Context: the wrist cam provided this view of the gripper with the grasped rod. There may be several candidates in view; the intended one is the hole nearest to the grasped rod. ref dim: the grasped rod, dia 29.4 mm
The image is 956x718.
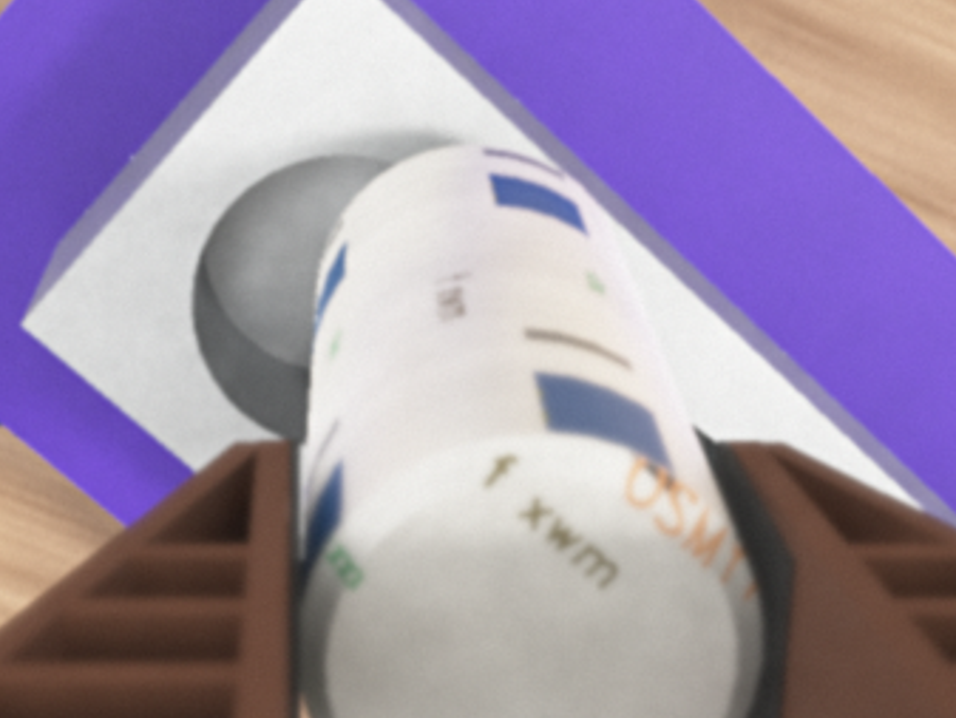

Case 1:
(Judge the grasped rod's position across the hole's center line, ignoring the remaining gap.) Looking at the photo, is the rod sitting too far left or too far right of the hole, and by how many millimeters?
Too far right, 12 mm
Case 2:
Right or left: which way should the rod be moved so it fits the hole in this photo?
left
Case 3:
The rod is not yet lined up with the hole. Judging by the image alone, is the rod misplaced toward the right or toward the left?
Toward the right
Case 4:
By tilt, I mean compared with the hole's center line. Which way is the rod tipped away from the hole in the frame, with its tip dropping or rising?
rising
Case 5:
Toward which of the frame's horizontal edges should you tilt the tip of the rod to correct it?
Toward the bottom edge
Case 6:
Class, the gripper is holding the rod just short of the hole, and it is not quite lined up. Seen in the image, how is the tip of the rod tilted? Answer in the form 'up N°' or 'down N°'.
up 2°
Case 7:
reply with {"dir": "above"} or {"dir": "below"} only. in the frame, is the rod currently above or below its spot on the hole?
{"dir": "above"}
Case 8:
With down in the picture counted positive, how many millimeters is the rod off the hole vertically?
-4 mm
